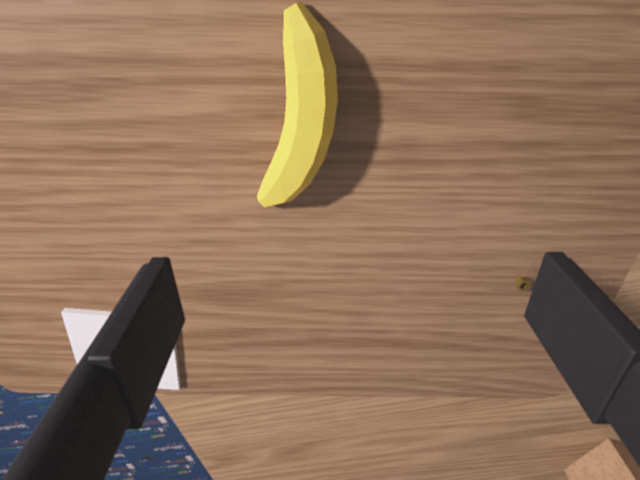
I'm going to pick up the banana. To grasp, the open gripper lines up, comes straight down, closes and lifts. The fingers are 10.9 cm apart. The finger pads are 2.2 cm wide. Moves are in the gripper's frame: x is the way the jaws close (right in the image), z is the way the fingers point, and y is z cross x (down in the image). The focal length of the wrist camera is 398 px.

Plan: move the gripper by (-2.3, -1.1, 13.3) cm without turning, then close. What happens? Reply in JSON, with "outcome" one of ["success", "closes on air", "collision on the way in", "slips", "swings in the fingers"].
{"outcome": "success"}

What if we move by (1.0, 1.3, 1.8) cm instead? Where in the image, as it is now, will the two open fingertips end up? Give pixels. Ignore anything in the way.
(229, 287) and (528, 283)

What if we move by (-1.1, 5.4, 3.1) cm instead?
(200, 340) and (445, 337)

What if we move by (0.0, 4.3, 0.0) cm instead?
(202, 382) and (501, 379)

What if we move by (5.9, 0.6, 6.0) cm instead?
(354, 214) and (600, 210)
